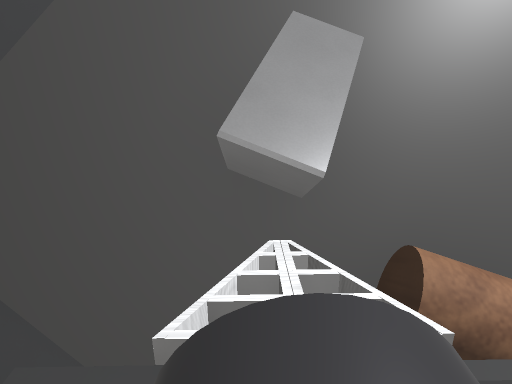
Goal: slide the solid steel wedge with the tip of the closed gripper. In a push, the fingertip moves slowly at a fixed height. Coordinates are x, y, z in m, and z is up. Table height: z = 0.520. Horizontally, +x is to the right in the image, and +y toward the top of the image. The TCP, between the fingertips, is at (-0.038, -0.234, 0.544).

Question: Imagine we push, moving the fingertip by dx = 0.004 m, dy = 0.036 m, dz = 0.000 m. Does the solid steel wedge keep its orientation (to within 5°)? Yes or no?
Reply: Yes

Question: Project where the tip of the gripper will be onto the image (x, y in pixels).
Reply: (289, 150)

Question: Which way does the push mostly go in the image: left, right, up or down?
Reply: up

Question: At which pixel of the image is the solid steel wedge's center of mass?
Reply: (291, 112)

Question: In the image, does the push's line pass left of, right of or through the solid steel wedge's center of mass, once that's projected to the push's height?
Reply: Through it

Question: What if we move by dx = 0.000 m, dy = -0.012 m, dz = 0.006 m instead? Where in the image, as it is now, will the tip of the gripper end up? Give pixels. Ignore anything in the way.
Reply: (281, 282)

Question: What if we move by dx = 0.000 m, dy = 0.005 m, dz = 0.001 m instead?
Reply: (279, 233)

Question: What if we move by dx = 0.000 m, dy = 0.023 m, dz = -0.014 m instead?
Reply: (276, 190)
